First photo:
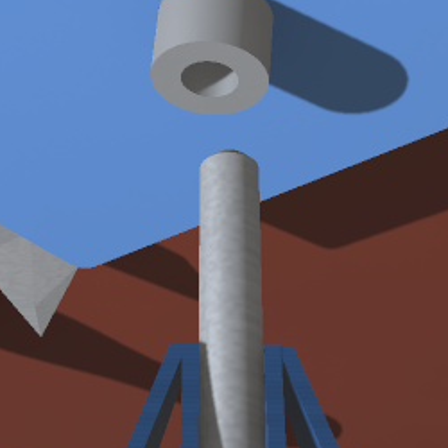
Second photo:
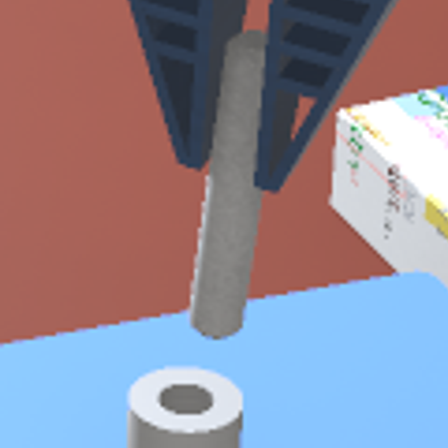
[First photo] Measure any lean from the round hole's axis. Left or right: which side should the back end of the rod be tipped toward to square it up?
Left
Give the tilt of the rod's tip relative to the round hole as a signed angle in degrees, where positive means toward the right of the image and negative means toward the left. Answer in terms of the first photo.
-4°
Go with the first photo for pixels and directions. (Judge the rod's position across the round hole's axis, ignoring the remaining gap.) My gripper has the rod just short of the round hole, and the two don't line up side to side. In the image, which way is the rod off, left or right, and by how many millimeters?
Right, 3 mm
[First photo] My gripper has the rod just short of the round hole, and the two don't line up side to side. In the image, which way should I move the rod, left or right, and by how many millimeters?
Left, 3 mm
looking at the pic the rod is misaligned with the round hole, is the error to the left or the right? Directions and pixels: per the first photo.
to the right
